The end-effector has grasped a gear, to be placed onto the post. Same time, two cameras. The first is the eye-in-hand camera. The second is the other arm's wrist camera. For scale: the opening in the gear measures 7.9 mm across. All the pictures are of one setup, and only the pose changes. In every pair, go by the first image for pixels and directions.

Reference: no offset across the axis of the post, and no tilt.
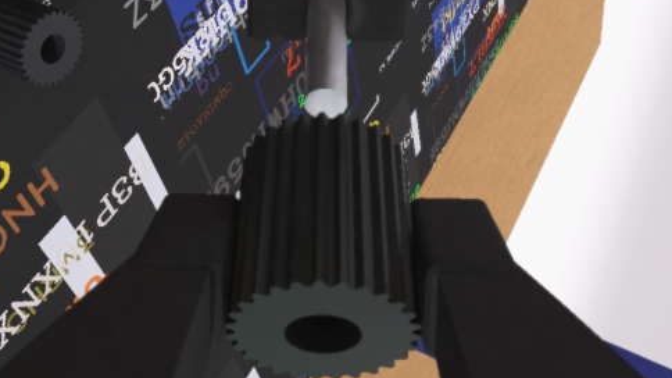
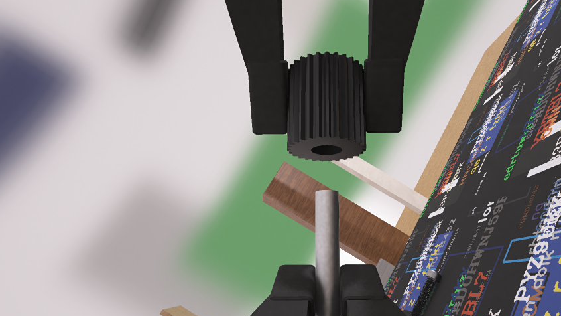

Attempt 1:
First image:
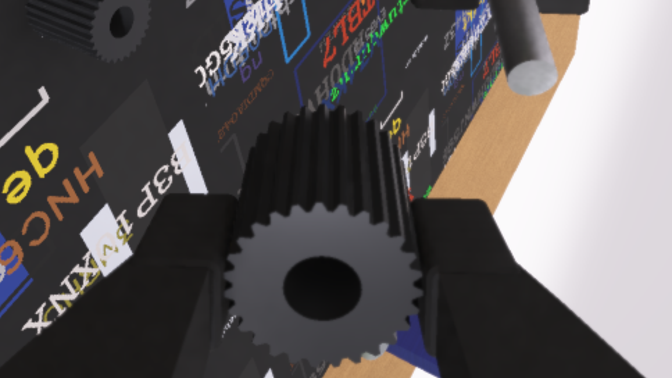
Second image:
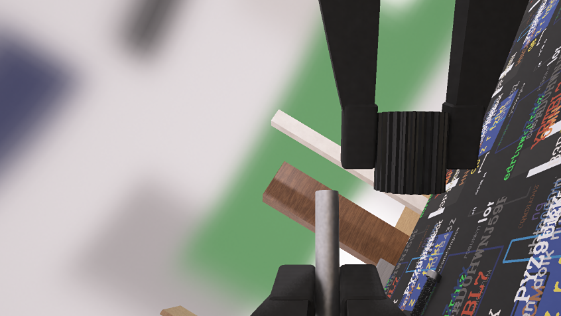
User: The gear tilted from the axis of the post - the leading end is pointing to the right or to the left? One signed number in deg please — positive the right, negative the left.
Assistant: -2.9
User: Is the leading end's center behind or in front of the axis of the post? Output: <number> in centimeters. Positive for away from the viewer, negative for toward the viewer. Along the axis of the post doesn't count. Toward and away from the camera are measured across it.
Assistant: 0.97
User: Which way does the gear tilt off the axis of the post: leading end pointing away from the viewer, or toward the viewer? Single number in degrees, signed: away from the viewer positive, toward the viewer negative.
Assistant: 20.0
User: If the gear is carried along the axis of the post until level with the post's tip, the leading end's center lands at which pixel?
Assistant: (325, 153)
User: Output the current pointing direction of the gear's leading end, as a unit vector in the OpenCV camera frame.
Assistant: [0.04, -0.35, 0.94]

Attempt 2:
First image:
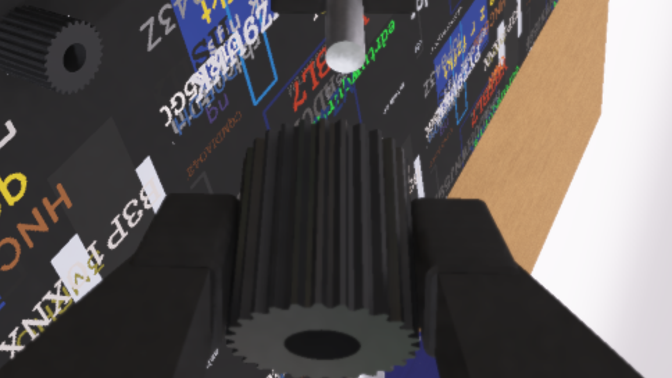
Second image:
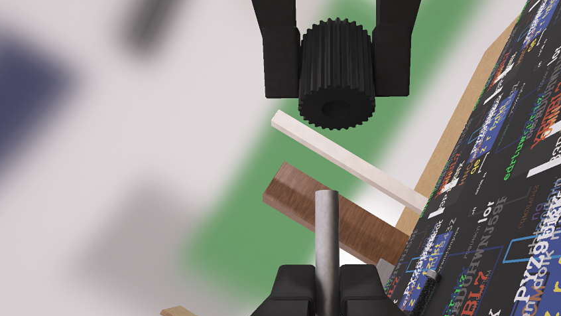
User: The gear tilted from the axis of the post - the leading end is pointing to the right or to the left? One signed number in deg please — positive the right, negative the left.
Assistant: 0.7
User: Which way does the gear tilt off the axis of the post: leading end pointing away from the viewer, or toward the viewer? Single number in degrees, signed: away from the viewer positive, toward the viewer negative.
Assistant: -11.2
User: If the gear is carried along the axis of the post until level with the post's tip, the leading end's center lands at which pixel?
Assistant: (326, 57)
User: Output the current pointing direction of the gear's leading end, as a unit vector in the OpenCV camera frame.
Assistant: [0.04, -0.73, 0.68]

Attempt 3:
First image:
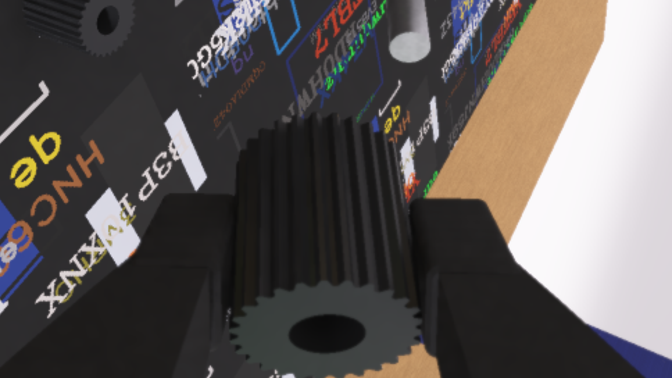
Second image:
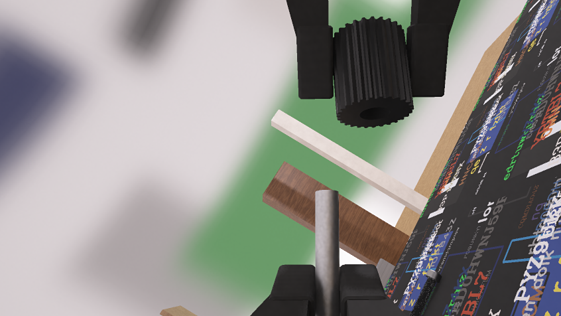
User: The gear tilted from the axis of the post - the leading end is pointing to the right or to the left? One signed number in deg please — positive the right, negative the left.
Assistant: -3.3
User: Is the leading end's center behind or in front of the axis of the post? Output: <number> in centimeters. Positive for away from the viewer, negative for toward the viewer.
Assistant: 0.01
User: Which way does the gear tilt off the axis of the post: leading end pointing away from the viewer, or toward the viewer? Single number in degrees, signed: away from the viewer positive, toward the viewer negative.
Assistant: 0.0
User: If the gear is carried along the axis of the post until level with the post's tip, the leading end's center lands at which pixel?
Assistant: (320, 51)
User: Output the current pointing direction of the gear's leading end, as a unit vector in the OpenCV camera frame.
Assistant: [-0.02, -0.65, 0.76]

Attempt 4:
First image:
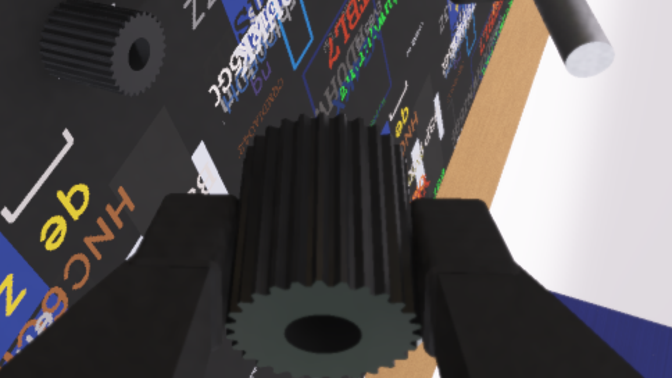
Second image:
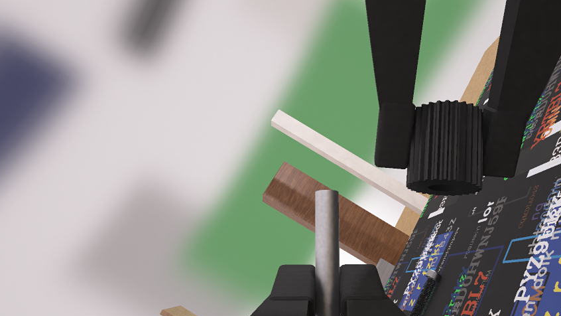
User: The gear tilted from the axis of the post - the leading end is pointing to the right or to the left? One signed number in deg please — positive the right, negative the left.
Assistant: 5.9
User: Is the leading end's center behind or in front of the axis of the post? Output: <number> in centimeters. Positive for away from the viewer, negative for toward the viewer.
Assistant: 0.23
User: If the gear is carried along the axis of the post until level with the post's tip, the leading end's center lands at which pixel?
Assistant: (322, 148)
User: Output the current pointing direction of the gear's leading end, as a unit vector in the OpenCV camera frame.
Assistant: [0.03, -0.65, 0.76]

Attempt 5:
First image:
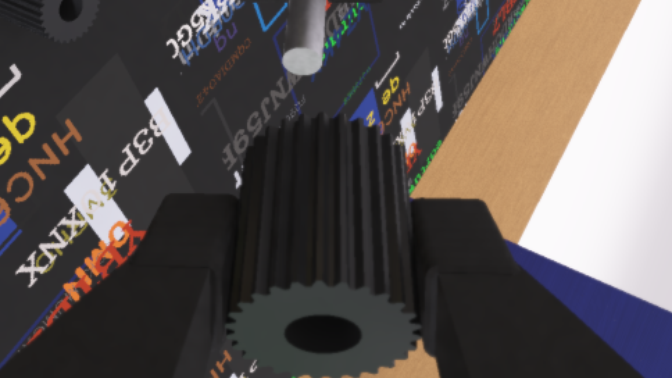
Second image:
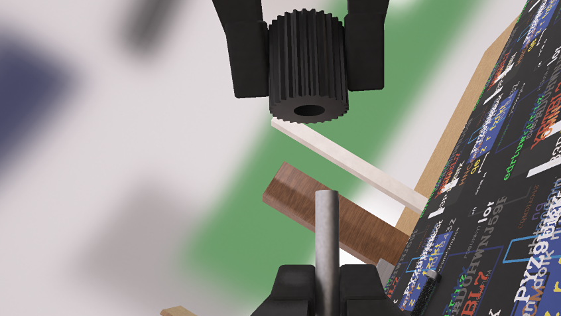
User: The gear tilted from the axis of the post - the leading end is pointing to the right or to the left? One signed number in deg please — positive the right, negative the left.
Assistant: -1.9
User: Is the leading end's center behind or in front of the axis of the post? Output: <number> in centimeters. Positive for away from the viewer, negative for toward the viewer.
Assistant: -0.30
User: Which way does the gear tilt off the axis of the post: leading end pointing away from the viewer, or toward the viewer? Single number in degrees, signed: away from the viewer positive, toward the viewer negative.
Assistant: 3.3
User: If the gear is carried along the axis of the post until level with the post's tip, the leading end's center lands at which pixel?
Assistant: (331, 49)
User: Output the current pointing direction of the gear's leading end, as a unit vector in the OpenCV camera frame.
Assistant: [0.03, -0.65, 0.76]
